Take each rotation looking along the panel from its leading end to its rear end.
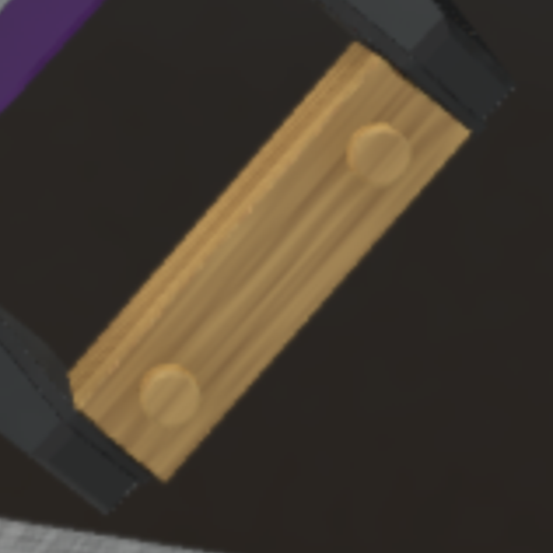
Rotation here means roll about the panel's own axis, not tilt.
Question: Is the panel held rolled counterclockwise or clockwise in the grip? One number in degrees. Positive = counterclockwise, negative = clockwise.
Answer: 3
